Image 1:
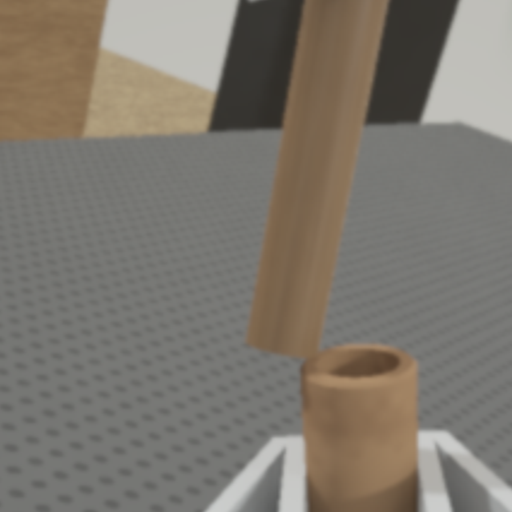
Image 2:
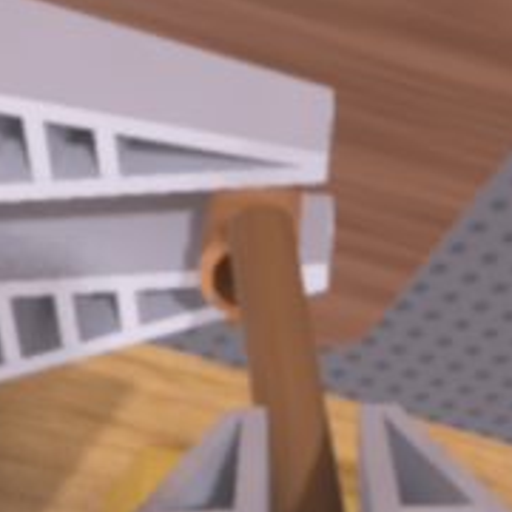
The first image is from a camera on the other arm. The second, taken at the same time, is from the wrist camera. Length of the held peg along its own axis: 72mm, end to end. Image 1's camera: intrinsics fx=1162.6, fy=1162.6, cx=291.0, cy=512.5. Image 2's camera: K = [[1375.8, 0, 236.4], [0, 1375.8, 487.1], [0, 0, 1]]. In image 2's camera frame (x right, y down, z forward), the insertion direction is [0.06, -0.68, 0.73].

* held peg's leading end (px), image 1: (281, 348)
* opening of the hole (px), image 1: (358, 362)
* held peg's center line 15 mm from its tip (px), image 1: (311, 186)
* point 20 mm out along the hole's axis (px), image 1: (352, 141)
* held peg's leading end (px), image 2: (260, 228)
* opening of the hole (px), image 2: (247, 279)
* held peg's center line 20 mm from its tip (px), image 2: (284, 377)
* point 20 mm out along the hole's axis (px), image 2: (236, 395)
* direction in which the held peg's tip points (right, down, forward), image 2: [-0.11, -0.82, 0.56]
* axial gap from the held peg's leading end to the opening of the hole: 1 mm
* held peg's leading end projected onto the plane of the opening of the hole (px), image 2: (260, 222)
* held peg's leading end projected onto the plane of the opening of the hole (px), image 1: (282, 359)
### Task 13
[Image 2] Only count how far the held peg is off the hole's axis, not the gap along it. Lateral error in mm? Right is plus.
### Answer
1 mm
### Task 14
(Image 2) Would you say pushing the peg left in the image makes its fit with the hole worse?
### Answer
No
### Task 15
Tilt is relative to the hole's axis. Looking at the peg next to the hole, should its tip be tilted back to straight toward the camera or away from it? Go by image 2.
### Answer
Its tip should be tilted back away from the camera.
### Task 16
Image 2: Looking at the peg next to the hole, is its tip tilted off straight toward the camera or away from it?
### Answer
Its tip is tilted off toward the camera.
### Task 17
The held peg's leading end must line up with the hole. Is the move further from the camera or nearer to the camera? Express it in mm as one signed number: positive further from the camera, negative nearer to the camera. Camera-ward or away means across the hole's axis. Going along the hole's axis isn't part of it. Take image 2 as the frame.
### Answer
7
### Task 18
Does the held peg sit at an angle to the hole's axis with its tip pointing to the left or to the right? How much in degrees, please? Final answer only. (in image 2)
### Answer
10.4° left
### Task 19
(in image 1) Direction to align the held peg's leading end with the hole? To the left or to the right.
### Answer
right
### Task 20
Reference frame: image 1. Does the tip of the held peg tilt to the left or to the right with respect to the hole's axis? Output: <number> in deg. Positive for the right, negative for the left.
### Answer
-13.6
